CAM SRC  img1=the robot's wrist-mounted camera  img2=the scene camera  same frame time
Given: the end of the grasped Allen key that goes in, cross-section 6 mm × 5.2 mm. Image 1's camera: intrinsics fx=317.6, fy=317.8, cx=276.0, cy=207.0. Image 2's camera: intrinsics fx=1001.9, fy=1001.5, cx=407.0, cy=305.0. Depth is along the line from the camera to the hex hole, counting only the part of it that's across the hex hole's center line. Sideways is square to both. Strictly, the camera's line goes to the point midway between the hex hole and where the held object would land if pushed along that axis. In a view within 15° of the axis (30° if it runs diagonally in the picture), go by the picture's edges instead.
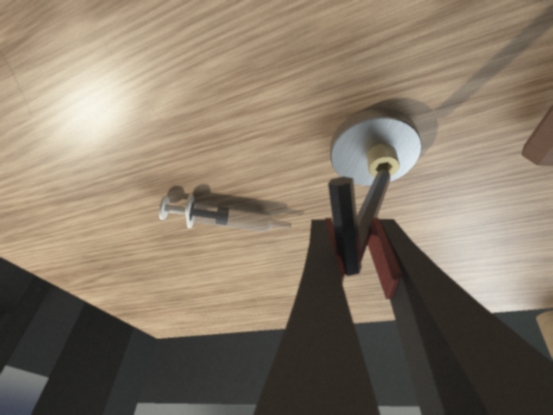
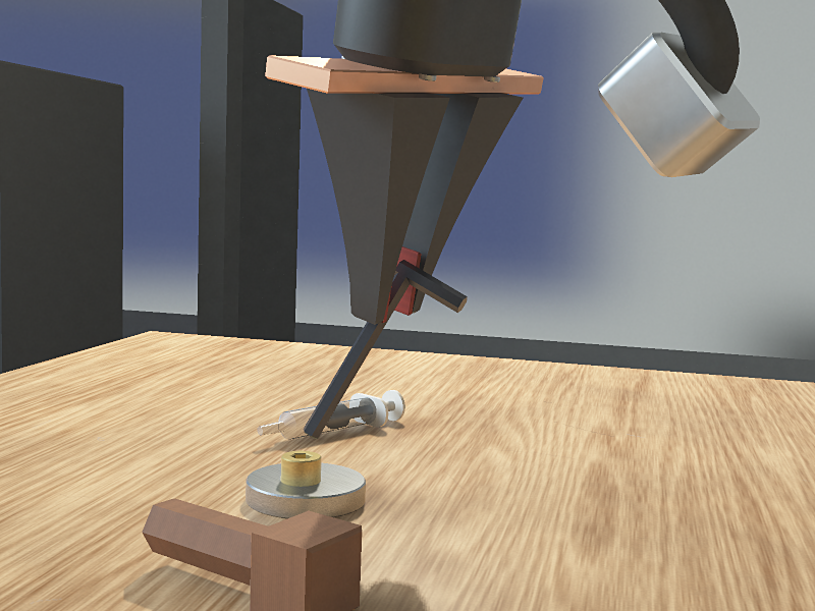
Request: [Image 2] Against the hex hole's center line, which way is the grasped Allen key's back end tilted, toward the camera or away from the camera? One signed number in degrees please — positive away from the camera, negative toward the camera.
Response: 3
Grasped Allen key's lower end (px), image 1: [383, 176]
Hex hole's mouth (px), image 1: [384, 168]
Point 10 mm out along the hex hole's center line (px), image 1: [387, 184]
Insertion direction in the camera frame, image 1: [0.07, -0.76, 0.65]
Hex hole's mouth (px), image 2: [301, 455]
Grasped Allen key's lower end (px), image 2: [309, 434]
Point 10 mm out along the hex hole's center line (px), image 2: [302, 425]
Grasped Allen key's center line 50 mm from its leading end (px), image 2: [389, 301]
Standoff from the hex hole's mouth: 7.1 mm
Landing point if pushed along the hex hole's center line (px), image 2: [309, 456]
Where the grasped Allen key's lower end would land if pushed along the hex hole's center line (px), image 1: [381, 164]
